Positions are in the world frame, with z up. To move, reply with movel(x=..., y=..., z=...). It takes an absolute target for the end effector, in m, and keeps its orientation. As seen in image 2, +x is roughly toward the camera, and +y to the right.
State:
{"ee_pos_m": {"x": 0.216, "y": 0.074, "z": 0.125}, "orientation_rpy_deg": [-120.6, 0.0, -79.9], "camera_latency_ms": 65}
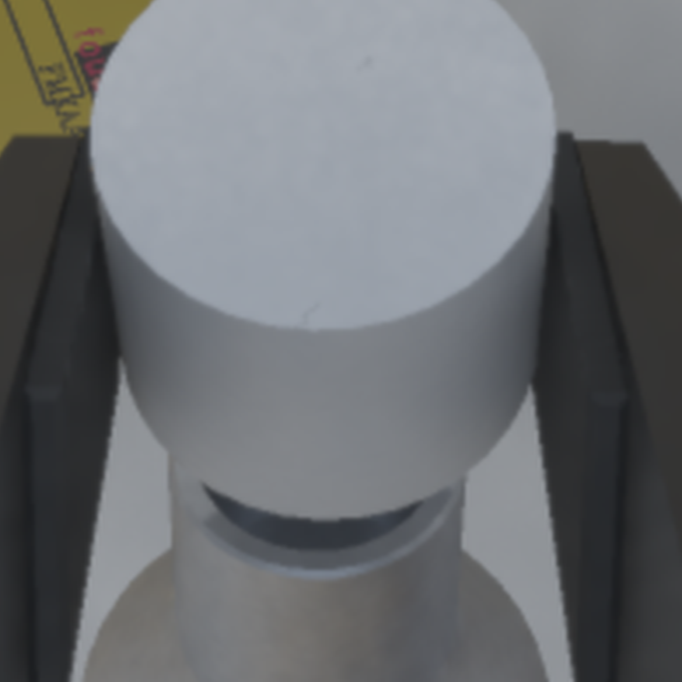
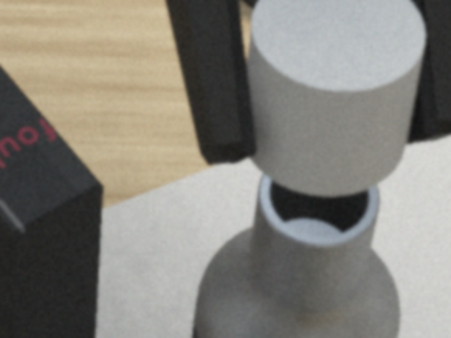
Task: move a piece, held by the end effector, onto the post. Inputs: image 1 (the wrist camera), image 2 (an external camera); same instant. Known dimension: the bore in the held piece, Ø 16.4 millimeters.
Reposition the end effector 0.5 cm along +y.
movel(x=0.216, y=0.079, z=0.125)
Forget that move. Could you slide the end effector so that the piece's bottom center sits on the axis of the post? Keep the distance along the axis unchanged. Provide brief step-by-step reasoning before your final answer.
Now at {"x": 0.216, "y": 0.074, "z": 0.125}
Move by {"x": 0.001, "y": 0.001, "z": 0.000}
x: 0.216 + 0.001 = 0.217
y: 0.074 + 0.001 = 0.075
z: 0.125 + 0.000 = 0.125
Answer: movel(x=0.217, y=0.075, z=0.125)
